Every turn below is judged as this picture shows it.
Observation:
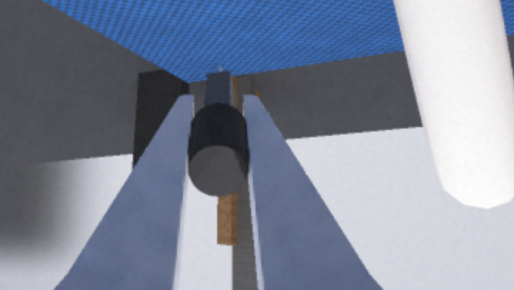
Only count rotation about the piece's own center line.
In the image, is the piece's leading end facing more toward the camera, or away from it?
Away
